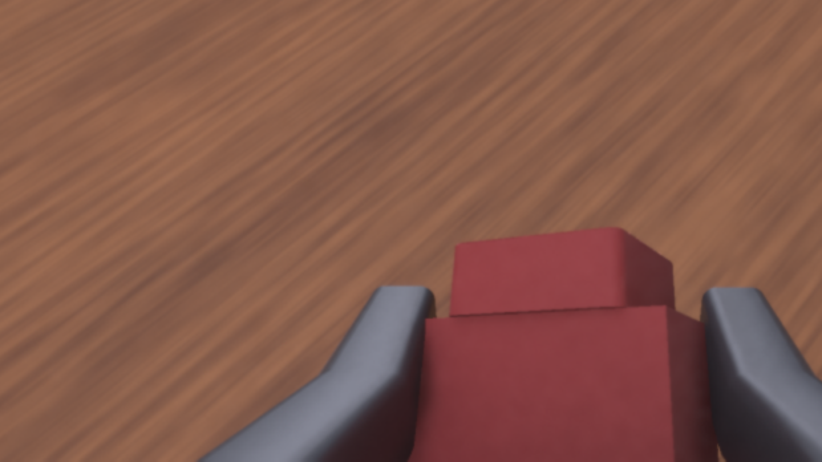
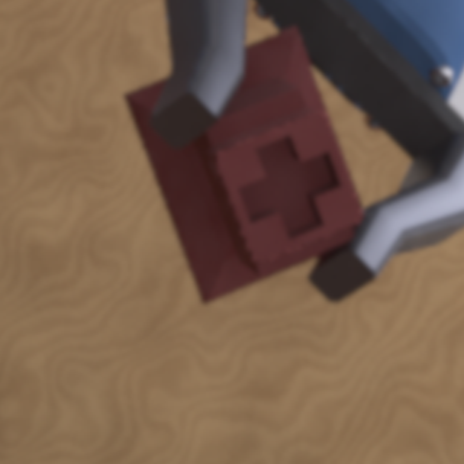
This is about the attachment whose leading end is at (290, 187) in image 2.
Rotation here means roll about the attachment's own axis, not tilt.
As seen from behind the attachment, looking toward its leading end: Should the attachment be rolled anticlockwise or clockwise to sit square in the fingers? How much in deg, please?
24° clockwise
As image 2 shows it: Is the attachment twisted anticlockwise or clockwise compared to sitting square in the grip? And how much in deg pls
24° clockwise
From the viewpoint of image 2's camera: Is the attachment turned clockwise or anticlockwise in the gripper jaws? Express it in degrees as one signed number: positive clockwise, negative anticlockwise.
24
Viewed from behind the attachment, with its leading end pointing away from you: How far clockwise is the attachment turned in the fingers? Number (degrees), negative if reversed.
-24
